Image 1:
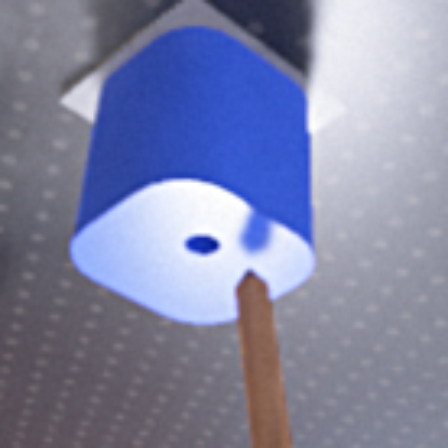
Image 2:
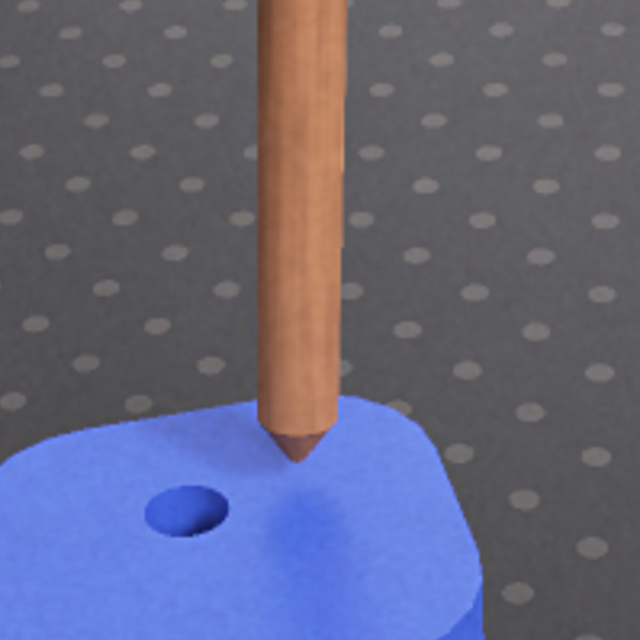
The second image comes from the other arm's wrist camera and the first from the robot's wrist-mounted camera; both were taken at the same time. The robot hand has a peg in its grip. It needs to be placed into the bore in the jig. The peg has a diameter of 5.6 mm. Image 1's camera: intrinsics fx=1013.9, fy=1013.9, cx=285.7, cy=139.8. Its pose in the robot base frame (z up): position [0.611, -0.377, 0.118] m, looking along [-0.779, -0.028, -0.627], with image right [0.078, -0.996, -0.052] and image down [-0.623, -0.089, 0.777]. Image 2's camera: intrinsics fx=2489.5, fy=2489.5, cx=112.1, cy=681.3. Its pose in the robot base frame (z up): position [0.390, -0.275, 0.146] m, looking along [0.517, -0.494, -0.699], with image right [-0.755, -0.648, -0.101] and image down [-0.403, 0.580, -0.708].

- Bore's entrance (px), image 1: (202, 244)
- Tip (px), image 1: (249, 269)
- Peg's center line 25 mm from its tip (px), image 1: (268, 417)
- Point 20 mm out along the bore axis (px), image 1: (194, 361)
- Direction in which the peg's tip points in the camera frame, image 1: [-0.13, -0.74, 0.66]
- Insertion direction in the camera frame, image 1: [0.00, -0.75, 0.67]
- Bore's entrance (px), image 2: (186, 510)
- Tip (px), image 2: (296, 458)
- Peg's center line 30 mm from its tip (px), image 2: (301, 38)
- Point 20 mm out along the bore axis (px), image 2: (157, 260)
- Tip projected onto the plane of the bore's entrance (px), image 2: (298, 475)
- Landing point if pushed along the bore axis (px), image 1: (249, 262)
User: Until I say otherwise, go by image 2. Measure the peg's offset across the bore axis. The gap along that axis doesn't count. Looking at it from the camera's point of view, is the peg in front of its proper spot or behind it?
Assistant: behind
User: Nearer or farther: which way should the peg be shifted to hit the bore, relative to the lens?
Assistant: Nearer
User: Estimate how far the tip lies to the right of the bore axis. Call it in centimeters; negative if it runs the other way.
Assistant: 0.8
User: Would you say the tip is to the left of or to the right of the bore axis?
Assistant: Right
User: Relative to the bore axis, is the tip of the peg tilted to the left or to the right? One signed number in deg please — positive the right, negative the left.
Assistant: -5
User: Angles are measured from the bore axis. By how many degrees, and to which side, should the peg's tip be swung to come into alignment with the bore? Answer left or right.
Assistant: 5 degrees, right
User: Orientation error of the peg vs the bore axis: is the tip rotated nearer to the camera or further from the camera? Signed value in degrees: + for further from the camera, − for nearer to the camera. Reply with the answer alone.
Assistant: -6
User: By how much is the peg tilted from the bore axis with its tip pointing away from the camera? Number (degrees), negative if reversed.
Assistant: -6
